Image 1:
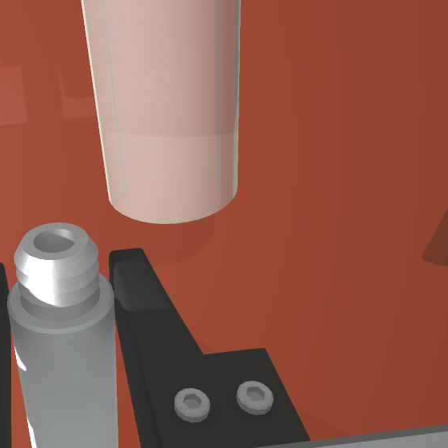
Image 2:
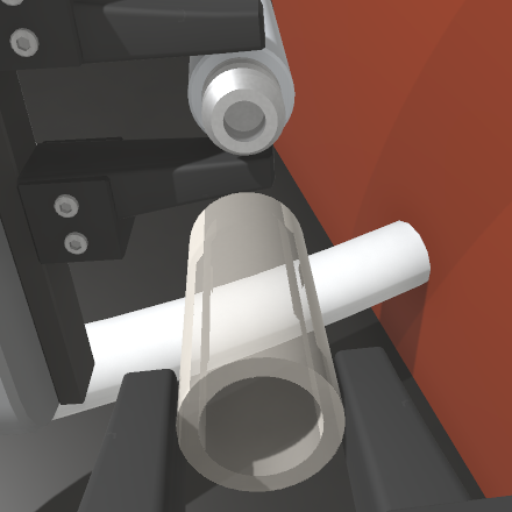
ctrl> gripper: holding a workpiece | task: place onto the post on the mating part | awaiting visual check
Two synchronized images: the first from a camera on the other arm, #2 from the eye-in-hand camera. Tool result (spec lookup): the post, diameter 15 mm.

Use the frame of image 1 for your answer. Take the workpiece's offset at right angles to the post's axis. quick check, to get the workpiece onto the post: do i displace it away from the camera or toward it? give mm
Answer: toward the camera, 0.9 mm
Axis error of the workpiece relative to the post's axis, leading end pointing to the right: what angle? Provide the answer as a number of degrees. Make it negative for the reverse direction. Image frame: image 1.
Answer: +5
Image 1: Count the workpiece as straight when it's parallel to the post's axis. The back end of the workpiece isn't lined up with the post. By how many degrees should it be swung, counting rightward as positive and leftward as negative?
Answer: +5°
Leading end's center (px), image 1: (171, 189)
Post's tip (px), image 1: (54, 240)
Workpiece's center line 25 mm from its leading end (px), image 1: (161, 32)
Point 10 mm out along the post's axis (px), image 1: (49, 189)
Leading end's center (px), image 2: (247, 245)
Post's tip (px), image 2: (244, 121)
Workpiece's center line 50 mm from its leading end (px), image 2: (260, 410)
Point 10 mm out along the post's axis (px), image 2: (247, 144)
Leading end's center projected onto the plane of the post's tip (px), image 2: (245, 222)
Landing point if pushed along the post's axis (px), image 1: (169, 234)
